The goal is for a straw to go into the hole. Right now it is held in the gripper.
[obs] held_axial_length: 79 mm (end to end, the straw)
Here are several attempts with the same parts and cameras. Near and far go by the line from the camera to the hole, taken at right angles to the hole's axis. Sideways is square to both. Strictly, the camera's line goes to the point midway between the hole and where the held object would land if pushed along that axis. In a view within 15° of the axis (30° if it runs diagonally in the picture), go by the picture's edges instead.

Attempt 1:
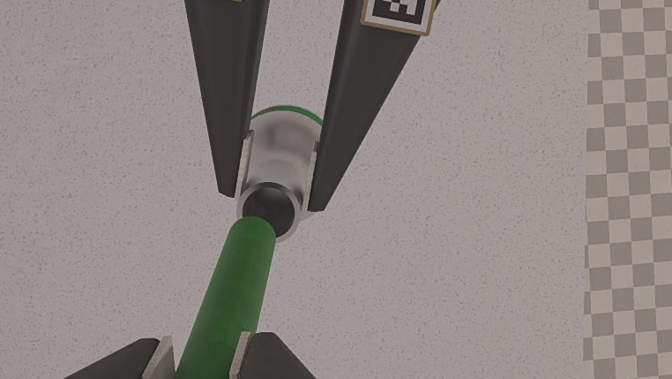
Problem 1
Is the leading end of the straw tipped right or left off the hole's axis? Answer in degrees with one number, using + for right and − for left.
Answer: 0

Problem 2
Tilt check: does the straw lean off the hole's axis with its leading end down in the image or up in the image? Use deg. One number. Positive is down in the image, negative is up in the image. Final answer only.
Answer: -3
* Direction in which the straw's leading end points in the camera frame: [0.00, -0.30, 0.96]

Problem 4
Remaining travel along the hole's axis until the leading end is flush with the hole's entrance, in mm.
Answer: Hard to tell from nearly end-on: about 19 to 43 mm. A side view would help.

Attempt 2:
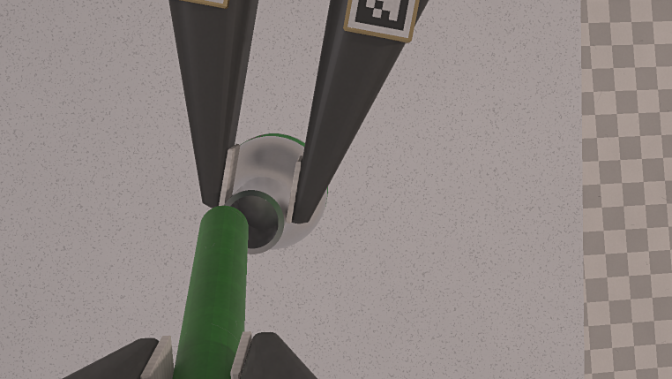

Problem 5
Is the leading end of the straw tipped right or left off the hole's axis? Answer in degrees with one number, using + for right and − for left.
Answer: -5

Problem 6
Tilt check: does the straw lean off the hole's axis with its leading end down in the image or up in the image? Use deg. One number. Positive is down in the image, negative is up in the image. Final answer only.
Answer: -11
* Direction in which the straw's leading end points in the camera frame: [-0.09, -0.33, 0.94]

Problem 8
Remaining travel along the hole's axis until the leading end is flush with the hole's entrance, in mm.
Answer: Hard to tell from nearly end-on: about 17 to 42 mm. A side view would help.

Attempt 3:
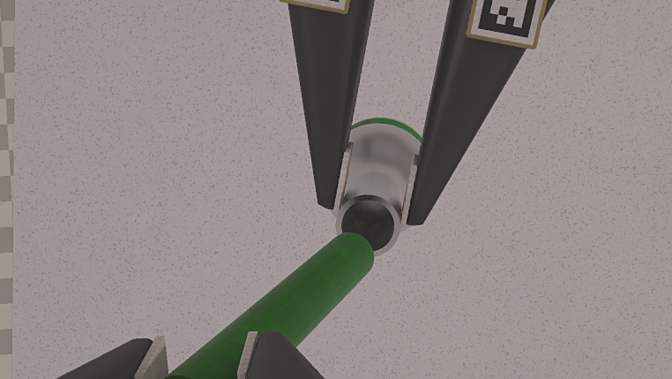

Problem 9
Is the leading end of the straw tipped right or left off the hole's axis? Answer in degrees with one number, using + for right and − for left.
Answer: 14

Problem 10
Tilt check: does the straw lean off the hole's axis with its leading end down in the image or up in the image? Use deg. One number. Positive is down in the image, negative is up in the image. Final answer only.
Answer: -2
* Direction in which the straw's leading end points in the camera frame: [0.32, -0.24, 0.92]

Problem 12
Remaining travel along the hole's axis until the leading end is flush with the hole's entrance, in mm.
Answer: Hard to tell from nearly end-on: about 21 to 45 mm. A side view would help.

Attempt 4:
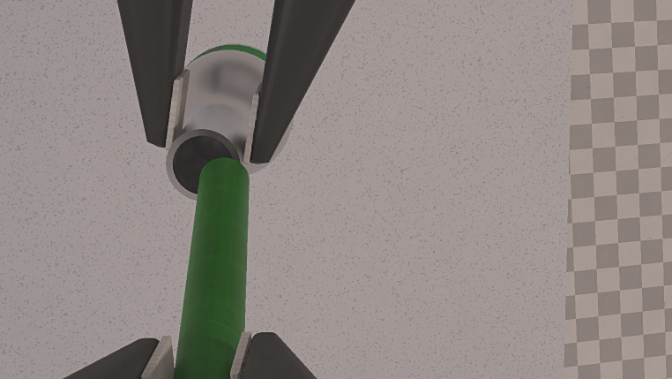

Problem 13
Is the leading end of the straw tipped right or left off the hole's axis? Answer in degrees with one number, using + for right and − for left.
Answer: -9

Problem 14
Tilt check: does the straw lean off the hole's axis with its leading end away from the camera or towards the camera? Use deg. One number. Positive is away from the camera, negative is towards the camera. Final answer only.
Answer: -11
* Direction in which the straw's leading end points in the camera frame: [-0.08, -0.50, 0.86]
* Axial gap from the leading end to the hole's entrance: 2.5 mm

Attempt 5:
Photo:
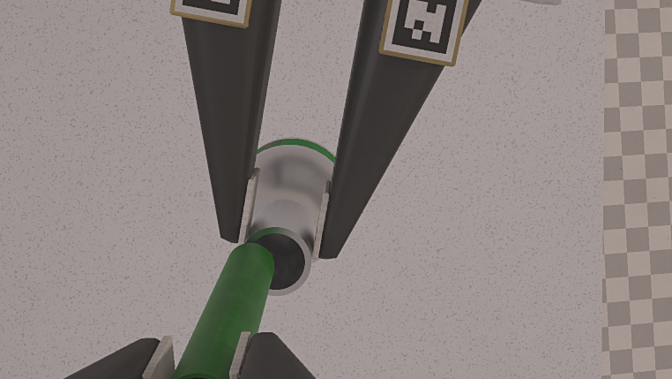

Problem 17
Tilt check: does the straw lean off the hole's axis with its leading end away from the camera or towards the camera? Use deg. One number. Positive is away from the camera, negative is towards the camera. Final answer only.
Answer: 1
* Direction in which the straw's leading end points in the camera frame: [-0.01, -0.20, 0.98]
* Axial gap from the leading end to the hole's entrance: 2.3 mm

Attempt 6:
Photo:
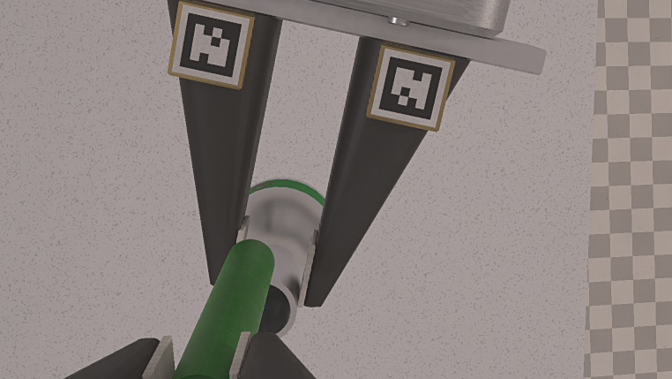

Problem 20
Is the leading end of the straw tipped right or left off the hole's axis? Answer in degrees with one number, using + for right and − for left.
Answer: 0

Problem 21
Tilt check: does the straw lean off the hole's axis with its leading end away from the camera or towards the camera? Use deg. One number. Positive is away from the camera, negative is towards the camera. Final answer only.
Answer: 0
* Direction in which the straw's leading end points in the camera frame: [0.00, -0.22, 0.98]
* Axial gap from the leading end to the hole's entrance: 8.5 mm

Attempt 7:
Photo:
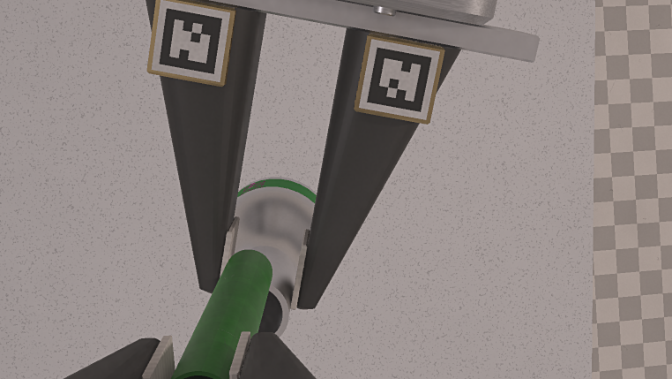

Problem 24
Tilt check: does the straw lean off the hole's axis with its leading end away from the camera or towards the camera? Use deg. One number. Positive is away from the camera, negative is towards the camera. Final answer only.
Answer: 2
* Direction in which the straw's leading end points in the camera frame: [-0.01, -0.18, 0.98]
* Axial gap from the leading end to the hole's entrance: 1.5 mm

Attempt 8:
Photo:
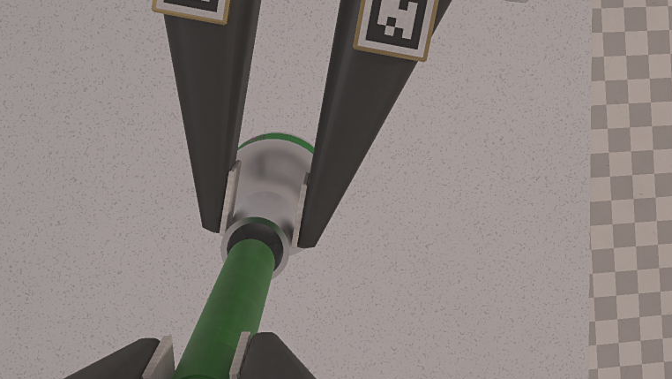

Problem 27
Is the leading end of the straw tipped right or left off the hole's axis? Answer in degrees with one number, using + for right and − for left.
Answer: 0

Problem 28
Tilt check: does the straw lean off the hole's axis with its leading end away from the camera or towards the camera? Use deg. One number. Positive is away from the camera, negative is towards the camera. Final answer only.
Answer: 0
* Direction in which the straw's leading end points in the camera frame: [0.00, -0.22, 0.98]
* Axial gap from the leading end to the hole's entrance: 10.3 mm
